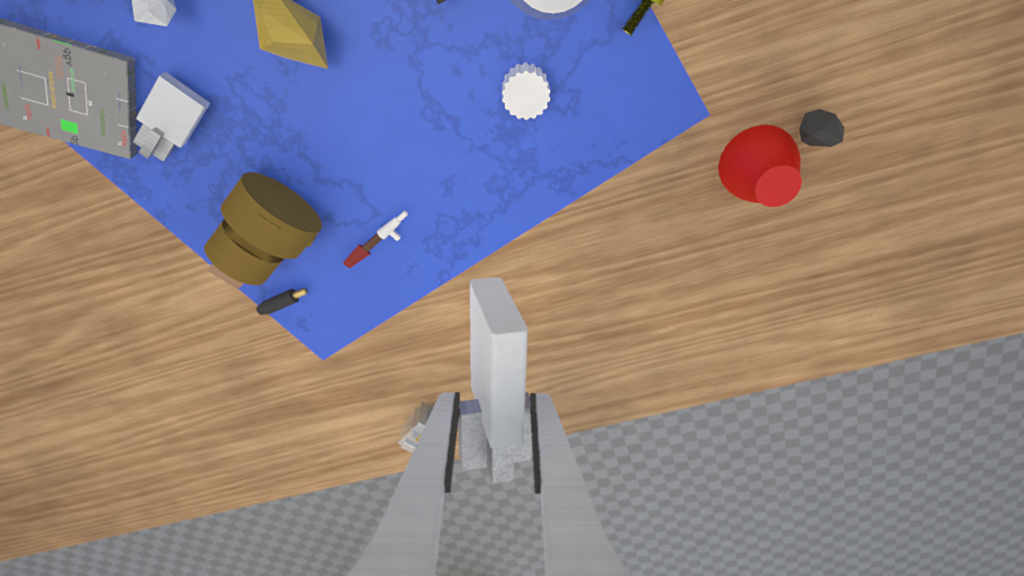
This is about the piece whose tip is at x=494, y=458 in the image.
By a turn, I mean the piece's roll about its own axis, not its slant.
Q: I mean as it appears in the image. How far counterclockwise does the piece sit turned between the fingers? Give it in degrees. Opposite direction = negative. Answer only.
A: 14
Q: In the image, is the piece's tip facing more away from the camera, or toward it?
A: Away
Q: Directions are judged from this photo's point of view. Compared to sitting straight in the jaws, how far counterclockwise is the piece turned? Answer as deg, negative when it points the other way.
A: 14
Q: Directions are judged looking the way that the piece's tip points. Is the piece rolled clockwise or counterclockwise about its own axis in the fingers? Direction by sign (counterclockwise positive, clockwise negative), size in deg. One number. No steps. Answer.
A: 14
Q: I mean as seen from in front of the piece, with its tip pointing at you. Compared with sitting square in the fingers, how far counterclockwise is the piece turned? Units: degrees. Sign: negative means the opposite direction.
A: -14
